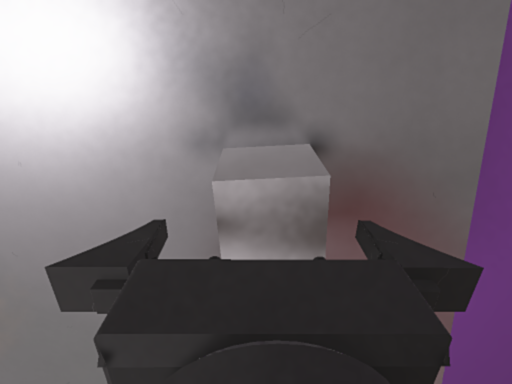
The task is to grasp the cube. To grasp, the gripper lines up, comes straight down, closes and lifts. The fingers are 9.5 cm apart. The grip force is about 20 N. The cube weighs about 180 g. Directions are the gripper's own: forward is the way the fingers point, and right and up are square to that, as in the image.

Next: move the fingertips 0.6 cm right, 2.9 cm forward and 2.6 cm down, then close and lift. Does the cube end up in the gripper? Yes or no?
Yes

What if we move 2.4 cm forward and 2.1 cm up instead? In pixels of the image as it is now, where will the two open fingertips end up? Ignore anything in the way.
[174, 172] and [347, 173]

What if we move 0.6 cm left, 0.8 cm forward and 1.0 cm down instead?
[163, 235] and [338, 236]

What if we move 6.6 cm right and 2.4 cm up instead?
[303, 184] and [504, 186]

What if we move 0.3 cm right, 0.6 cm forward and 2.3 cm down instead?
[181, 257] and [352, 257]

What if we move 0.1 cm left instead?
[166, 228] and [355, 229]

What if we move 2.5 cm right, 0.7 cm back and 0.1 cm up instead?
[216, 234] and [413, 234]
